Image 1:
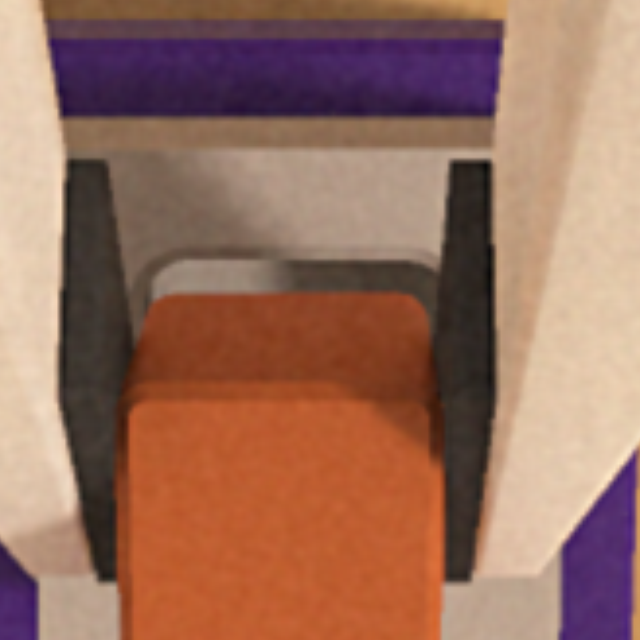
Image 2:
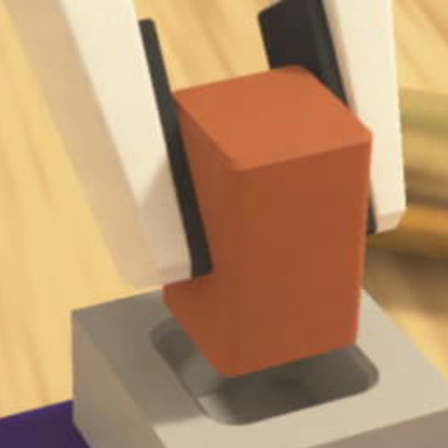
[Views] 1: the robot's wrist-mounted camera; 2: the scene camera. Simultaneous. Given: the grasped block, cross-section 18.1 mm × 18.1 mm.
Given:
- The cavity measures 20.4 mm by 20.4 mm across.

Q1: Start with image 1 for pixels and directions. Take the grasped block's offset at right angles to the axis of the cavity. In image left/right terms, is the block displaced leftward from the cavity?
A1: Yes
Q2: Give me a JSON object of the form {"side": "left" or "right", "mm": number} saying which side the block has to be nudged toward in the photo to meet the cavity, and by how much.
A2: {"side": "right", "mm": 0.7}
